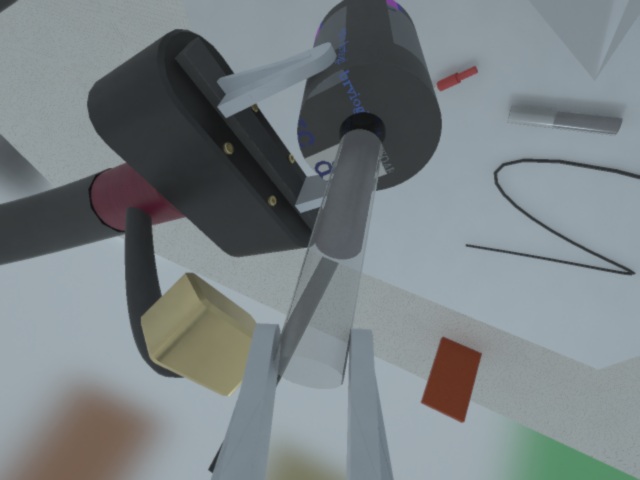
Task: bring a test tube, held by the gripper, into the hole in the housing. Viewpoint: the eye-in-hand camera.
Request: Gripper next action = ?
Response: Swing the test tube's rear end 8.2 degrees right, pivoting on its tip. Then push it straight in.
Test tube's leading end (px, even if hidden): [361, 147]
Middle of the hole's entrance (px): [362, 133]
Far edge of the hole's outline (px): [362, 153]
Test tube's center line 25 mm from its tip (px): [350, 191]
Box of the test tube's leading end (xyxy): [341, 130, 380, 163]
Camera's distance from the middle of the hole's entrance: 15.0 cm
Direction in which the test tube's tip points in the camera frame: [0.21, -0.73, 0.65]
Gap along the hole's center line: 10 mm
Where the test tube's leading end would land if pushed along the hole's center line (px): [360, 133]
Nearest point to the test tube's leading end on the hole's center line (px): [362, 148]
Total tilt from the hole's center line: 8.2 degrees
